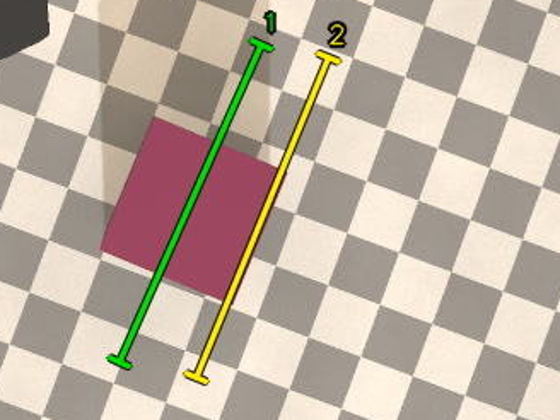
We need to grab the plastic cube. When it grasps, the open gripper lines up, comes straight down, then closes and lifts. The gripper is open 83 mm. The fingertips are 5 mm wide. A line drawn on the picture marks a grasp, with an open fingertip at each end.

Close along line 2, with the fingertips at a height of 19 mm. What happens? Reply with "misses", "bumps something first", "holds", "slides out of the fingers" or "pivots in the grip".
holds
